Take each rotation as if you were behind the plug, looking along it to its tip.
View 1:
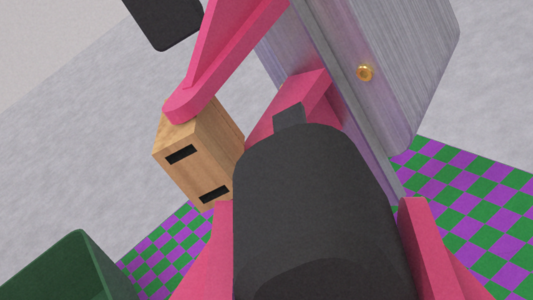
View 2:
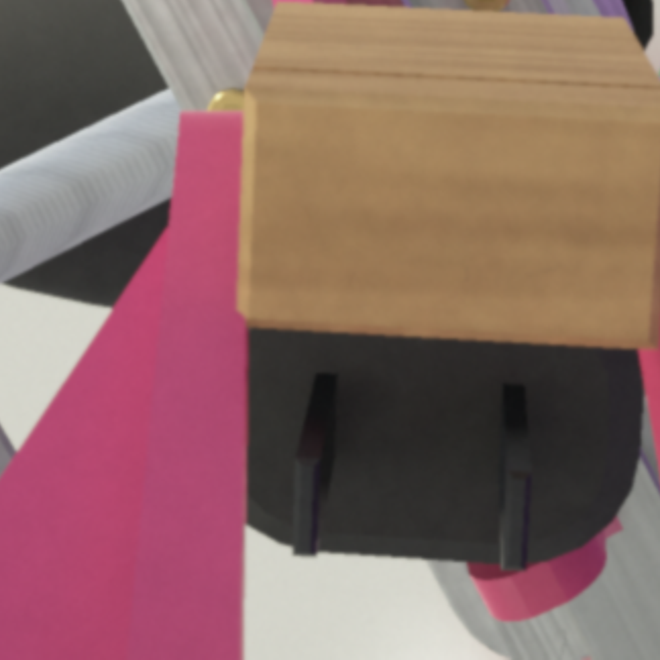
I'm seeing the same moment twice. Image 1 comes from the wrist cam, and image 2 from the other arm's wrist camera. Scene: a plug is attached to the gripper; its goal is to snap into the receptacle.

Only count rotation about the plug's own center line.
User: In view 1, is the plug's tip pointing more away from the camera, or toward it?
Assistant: away

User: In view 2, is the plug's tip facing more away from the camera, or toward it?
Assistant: toward

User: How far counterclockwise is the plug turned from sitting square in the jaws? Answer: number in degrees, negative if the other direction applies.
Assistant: 29.5
